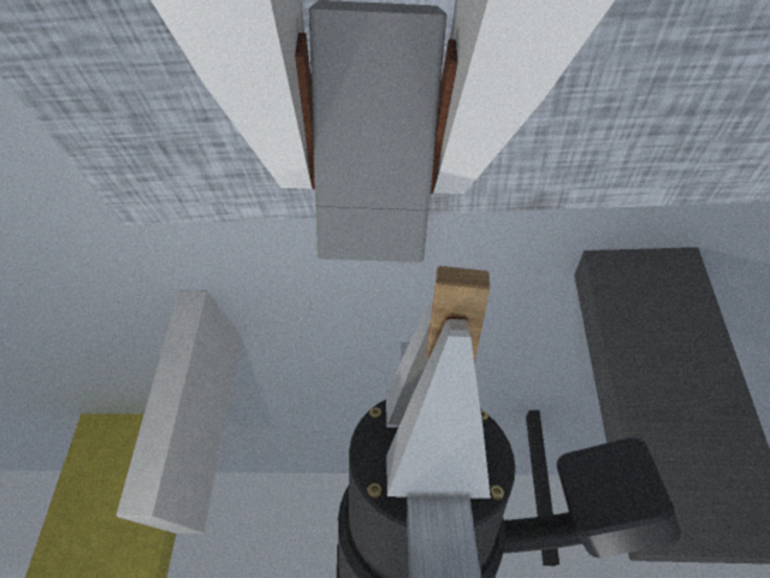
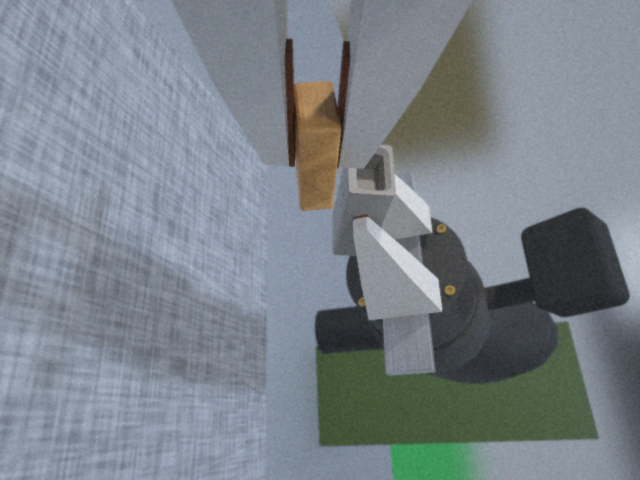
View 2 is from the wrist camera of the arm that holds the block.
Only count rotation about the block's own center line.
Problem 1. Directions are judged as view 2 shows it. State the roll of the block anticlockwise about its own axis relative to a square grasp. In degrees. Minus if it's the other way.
8

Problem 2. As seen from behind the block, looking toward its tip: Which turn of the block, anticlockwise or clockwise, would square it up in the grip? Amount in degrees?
Clockwise, 8°

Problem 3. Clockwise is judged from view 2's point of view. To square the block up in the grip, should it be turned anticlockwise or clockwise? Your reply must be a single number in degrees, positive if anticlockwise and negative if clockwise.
-8

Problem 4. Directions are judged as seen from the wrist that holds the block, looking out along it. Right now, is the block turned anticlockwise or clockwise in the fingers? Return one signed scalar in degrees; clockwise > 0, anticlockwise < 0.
-8
